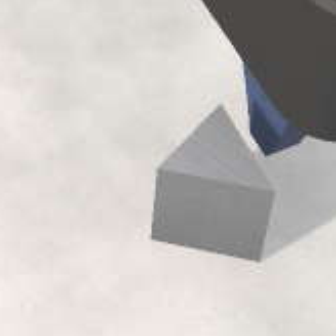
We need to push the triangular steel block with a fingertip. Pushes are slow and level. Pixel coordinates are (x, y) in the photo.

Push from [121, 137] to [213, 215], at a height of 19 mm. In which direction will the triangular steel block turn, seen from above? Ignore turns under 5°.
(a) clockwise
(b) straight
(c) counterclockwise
c
